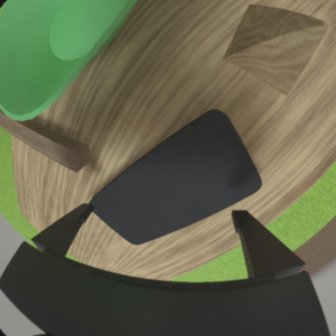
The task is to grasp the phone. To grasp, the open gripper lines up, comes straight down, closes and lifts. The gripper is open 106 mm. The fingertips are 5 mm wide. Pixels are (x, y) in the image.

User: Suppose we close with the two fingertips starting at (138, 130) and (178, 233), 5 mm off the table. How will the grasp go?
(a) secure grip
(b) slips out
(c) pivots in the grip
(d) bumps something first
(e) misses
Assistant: a
